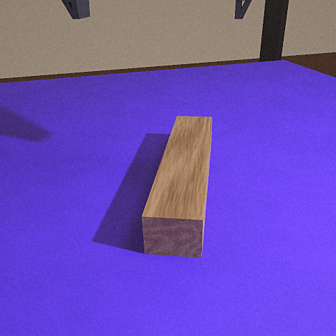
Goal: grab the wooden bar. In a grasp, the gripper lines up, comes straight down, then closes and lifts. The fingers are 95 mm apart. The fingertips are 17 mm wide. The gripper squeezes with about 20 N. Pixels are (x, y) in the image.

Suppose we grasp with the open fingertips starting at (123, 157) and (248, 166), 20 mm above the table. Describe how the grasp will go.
It's held firmly, and lifts cleanly.
